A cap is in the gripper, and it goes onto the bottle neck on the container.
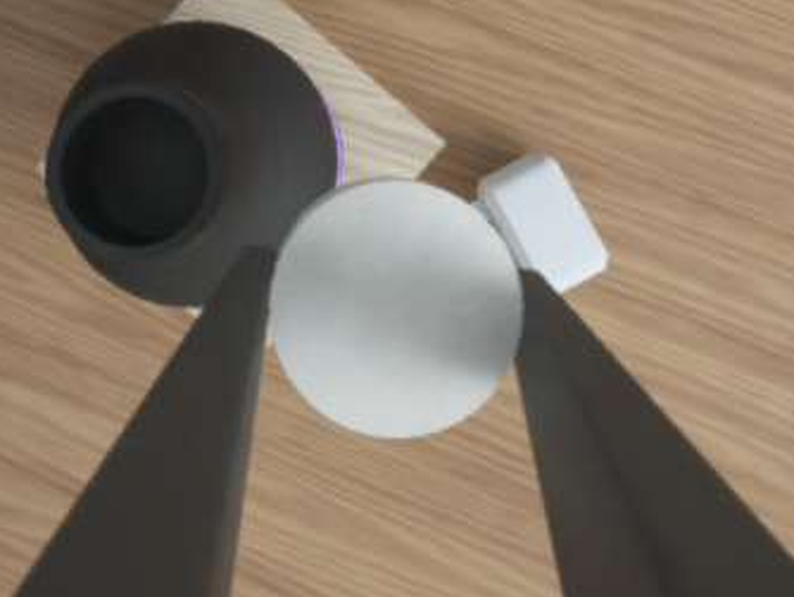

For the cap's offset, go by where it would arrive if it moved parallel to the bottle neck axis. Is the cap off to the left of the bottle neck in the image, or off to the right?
It's off to the right.
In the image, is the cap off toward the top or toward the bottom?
Bottom
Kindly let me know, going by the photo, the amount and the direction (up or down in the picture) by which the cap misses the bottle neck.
Down, 14 mm
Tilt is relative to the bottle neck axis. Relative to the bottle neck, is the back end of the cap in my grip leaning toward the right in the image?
Yes
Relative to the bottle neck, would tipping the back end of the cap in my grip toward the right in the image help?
No
